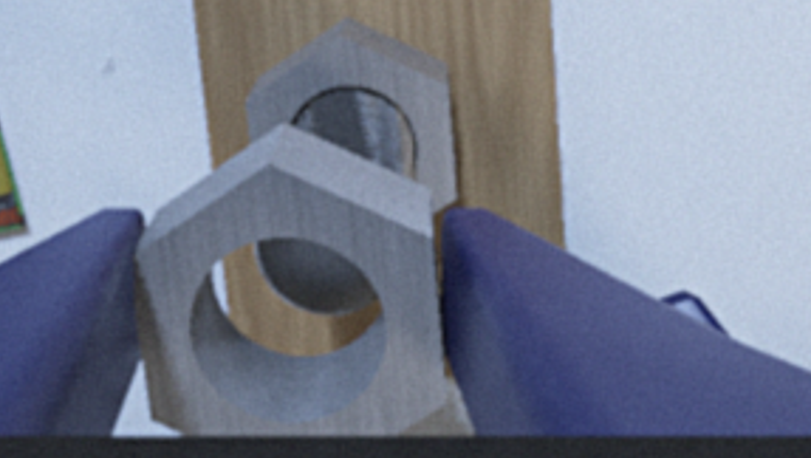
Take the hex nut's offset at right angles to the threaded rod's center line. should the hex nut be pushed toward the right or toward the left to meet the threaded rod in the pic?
toward the right
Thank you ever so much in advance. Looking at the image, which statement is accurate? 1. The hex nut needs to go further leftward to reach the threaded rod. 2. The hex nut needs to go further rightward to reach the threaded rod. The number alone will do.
2
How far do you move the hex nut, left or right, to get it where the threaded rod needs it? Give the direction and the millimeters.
1.8 mm right
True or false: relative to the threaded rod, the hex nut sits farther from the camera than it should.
False
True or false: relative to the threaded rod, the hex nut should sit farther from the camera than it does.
True
